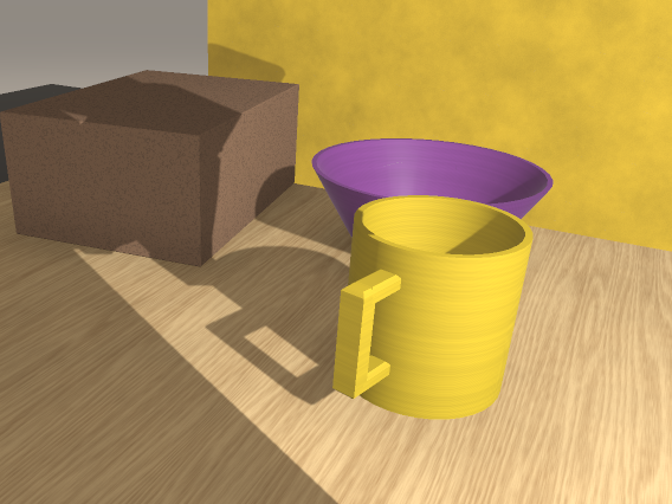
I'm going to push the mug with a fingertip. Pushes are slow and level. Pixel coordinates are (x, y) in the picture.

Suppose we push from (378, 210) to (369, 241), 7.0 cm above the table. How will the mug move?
It slides, and turns counterclockwise by about 25° (seen from above).
